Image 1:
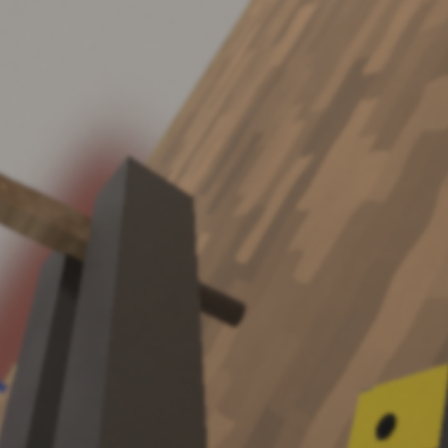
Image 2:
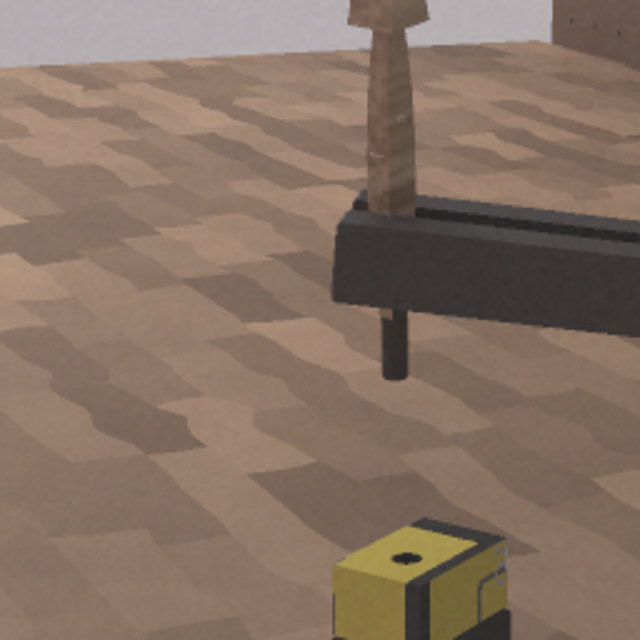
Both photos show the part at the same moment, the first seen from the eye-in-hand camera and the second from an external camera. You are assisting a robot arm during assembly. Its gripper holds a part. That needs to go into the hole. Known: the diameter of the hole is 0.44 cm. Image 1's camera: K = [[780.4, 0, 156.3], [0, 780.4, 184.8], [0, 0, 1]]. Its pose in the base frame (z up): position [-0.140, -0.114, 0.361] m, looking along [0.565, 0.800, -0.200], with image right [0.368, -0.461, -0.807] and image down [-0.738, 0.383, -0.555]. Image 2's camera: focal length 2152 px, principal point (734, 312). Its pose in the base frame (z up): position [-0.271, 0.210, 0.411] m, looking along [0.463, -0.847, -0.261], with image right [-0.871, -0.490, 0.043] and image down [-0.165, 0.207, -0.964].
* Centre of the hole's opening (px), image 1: (385, 426)
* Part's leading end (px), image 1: (239, 315)
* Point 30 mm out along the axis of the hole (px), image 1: (222, 318)
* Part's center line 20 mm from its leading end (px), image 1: (112, 253)
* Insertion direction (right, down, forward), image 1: [0.81, 0.56, 0.20]
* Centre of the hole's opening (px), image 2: (406, 558)
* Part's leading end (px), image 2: (395, 375)
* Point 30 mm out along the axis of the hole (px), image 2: (407, 362)
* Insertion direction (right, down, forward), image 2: [-0.04, 0.96, 0.26]
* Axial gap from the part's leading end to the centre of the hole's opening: 28 mm
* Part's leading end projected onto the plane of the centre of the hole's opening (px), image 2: (395, 555)
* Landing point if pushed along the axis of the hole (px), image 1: (387, 414)

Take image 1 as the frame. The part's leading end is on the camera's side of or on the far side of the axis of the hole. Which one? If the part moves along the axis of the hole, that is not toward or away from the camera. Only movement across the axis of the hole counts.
Far side

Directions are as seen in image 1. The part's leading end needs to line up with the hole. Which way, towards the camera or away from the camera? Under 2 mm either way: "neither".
neither

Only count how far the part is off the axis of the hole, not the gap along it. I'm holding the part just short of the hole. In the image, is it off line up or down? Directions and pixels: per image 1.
up

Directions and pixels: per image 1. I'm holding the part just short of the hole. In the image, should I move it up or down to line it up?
down

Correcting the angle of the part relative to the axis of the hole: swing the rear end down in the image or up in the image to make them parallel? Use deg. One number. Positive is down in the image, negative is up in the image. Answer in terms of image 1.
-7

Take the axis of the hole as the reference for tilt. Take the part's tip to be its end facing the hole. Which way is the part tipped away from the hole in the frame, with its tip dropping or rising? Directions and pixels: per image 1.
rising

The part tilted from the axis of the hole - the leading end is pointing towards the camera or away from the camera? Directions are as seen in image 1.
Towards

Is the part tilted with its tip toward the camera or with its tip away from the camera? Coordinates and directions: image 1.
It's tilted 4° with its tip toward the camera.

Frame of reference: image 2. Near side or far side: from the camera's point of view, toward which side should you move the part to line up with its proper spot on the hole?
Near side

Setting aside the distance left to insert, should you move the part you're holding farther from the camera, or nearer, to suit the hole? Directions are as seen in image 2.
Nearer

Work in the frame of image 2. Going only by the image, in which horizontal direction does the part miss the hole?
Leftward
